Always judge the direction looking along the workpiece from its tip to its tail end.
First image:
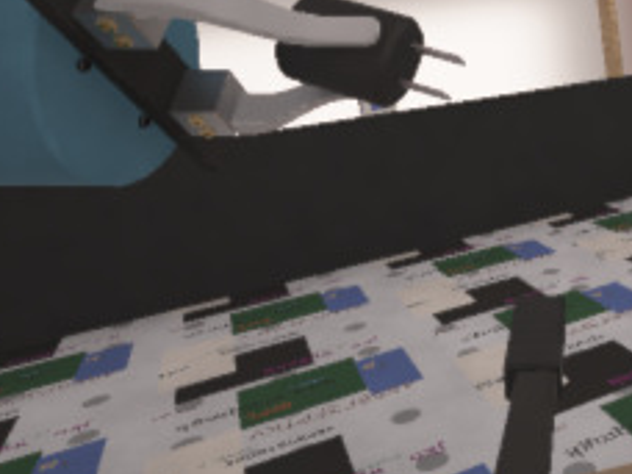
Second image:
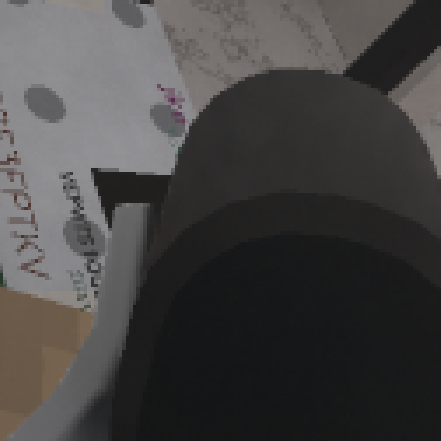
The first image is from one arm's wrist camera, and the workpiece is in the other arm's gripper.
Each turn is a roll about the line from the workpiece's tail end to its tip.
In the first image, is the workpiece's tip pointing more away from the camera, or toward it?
toward
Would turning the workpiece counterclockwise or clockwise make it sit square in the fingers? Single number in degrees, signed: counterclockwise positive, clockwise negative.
-15
